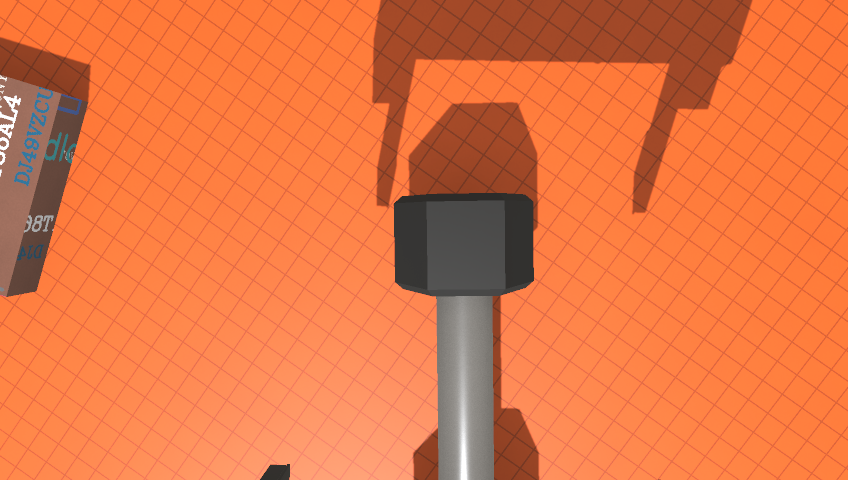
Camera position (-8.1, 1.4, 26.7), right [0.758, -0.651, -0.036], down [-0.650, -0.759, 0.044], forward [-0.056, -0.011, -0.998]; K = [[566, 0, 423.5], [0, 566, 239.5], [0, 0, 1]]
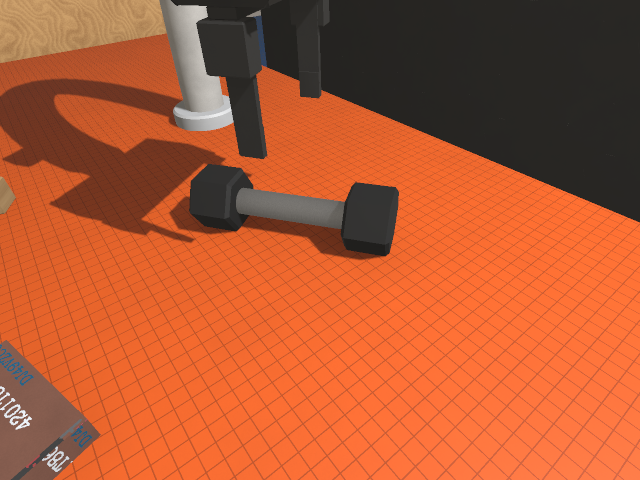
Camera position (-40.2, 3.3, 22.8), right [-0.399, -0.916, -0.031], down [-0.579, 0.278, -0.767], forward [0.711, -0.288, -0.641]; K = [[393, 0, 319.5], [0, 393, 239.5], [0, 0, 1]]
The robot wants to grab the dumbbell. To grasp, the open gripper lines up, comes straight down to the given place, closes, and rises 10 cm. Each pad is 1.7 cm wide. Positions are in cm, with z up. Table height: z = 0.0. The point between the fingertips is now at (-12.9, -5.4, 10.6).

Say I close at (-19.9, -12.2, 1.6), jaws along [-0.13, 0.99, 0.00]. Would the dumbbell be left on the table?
Yes.
